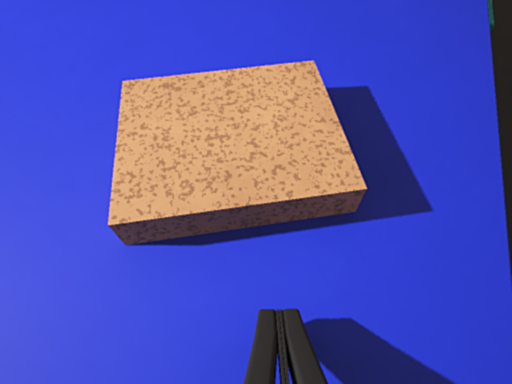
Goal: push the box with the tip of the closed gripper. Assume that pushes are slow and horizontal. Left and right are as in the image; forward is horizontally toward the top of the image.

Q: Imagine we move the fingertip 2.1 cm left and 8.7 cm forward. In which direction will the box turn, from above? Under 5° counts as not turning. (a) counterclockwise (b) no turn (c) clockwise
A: b
